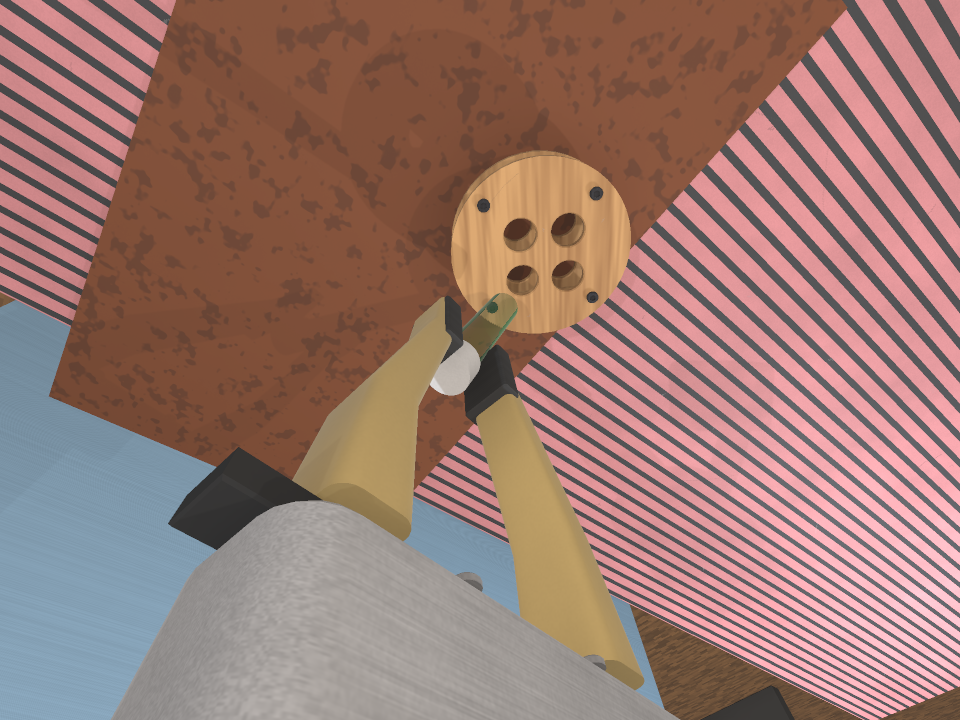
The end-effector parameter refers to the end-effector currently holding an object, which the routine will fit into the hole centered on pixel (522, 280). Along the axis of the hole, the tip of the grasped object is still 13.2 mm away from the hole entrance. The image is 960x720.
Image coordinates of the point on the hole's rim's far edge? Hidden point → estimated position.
(525,295)
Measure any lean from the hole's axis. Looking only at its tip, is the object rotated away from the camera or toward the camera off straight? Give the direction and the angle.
Away from the camera, 11°
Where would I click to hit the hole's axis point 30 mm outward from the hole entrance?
(529,303)
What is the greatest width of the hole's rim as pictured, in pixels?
32 px
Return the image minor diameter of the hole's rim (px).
29 px
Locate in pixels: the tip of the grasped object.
(503,306)
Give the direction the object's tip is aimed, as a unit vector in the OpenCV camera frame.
[0.32, -0.42, 0.85]
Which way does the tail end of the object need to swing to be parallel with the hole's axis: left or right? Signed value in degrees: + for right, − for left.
18
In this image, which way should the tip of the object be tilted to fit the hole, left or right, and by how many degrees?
Left, 18 degrees
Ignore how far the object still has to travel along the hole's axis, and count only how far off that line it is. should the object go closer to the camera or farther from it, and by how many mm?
closer to the camera, 5 mm
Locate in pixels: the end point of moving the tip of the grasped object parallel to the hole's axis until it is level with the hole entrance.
(501,296)
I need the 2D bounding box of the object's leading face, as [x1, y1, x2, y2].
[491, 293, 516, 319]
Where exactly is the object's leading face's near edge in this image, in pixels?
(500,294)
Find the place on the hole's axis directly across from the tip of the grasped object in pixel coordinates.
(525,290)
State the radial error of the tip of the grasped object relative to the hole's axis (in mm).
14 mm
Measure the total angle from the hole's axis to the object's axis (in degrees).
21°
